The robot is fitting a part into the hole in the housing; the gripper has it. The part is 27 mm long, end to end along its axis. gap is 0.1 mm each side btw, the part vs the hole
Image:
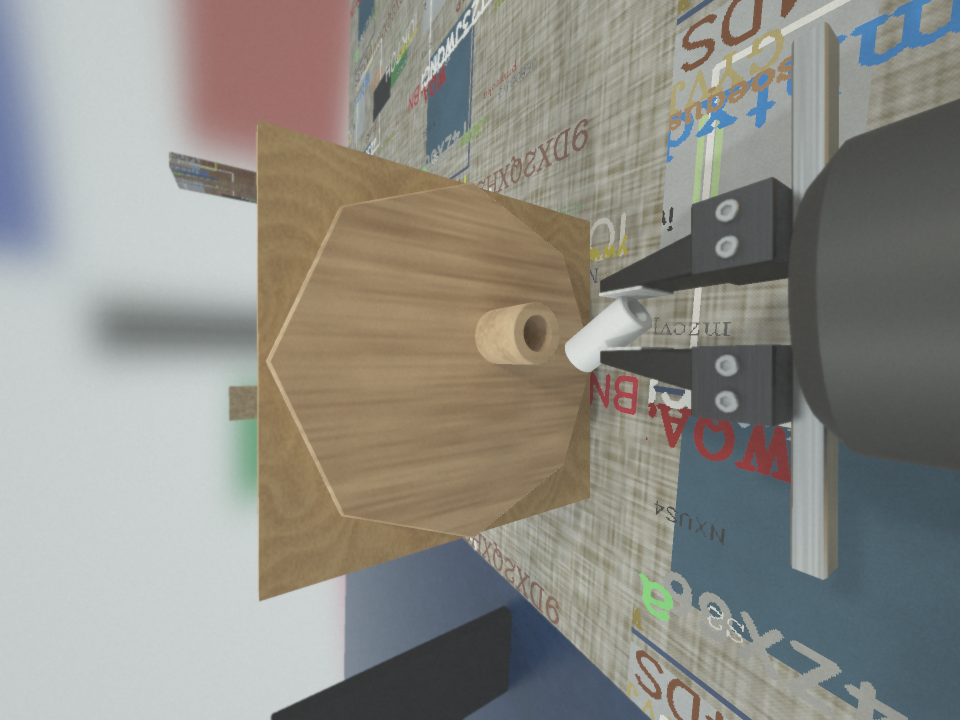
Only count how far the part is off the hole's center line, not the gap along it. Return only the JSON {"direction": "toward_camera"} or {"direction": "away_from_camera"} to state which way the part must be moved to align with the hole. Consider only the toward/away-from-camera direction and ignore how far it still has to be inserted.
{"direction": "toward_camera"}
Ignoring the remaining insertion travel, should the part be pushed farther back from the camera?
No.
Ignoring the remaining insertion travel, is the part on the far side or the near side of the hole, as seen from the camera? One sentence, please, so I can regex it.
It is on the far side.
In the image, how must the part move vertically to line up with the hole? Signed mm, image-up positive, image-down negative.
+9.0 mm
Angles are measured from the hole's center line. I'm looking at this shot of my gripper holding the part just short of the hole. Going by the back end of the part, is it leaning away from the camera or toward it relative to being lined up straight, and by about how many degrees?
Away from the camera, 4°
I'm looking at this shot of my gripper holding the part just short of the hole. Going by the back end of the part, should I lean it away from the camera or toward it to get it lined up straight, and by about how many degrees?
Toward the camera, 4°
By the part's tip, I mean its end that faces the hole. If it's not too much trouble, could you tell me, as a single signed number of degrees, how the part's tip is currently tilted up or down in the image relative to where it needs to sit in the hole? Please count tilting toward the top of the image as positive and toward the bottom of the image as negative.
-32°
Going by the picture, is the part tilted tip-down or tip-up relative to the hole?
tip-down
